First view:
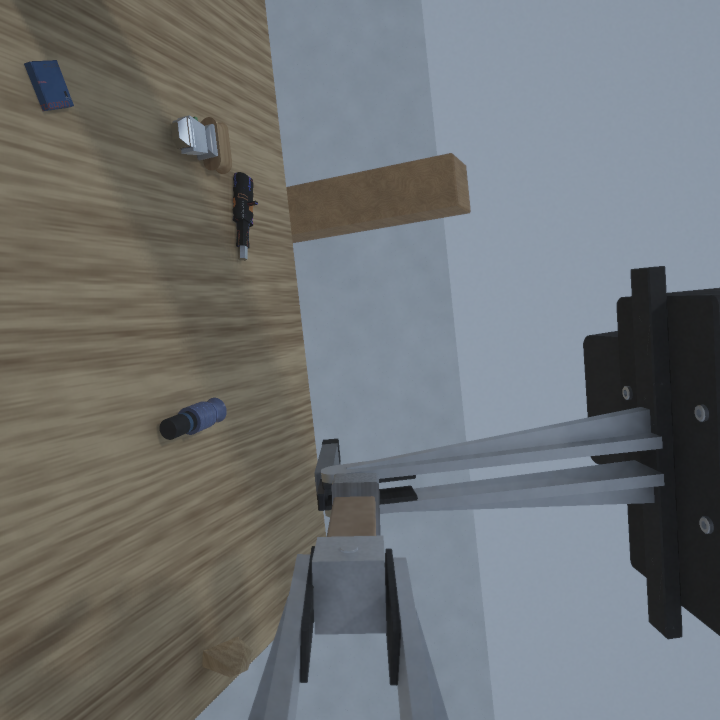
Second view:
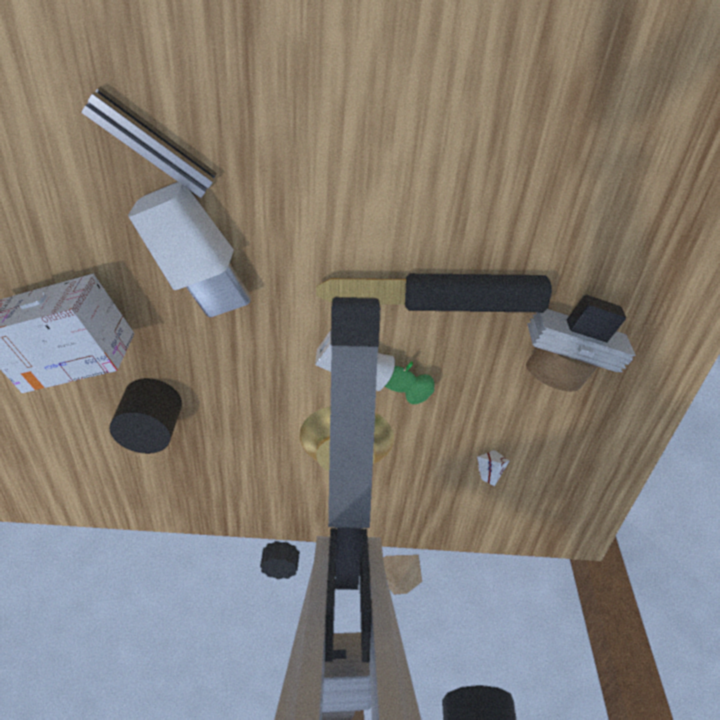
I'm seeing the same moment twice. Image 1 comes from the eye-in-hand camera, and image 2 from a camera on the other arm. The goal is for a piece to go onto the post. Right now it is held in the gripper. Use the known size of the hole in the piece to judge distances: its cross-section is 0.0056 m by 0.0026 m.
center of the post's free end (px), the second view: (346, 588)
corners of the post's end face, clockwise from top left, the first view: (318, 496), (322, 495), (323, 509), (319, 510)

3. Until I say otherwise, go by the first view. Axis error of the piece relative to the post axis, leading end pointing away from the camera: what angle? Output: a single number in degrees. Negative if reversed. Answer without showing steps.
-0.9
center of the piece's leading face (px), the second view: (333, 654)

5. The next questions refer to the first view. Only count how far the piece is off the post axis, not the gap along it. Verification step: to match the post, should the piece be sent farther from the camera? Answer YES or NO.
YES

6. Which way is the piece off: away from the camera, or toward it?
toward

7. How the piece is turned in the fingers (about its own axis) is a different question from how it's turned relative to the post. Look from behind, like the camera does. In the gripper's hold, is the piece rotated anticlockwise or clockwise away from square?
It's rotated anticlockwise by 4.0 degrees.
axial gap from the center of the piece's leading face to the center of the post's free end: 8.4 mm

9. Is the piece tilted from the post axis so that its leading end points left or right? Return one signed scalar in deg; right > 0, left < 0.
0.8
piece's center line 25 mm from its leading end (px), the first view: (354, 532)
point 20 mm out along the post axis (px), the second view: (344, 656)
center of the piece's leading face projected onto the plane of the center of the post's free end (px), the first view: (357, 491)
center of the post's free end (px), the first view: (321, 503)
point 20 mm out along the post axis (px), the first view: (316, 526)
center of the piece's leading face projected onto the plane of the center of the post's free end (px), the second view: (334, 623)

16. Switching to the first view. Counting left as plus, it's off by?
-10.3 mm
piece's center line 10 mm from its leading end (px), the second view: (333, 689)
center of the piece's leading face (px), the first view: (356, 499)

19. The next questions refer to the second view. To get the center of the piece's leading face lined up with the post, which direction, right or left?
right

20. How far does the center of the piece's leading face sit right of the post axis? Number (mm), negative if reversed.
-2.6
